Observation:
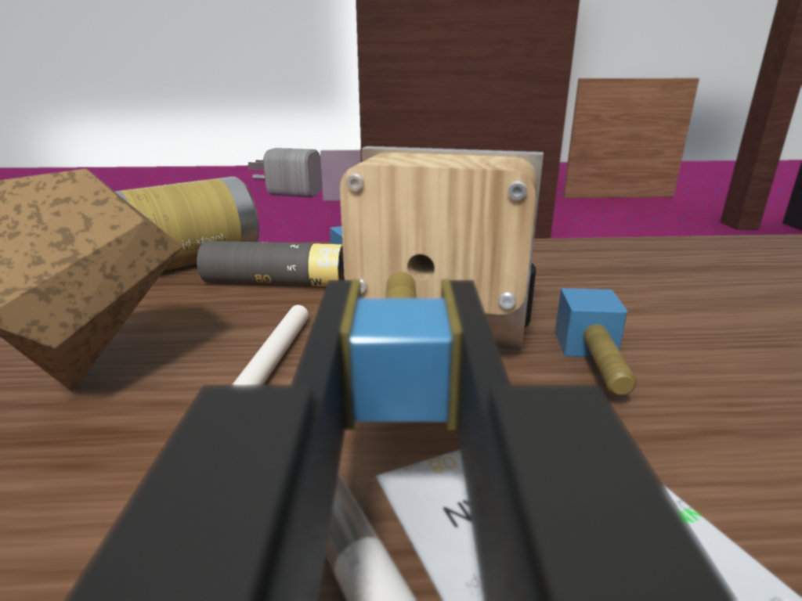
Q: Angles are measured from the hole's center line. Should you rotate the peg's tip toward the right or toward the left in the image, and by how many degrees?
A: Toward the right, 14.3°
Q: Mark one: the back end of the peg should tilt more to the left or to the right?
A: left
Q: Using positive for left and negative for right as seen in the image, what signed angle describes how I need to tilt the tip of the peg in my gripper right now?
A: -14.3°
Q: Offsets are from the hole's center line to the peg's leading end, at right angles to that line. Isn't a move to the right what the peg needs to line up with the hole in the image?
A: Yes
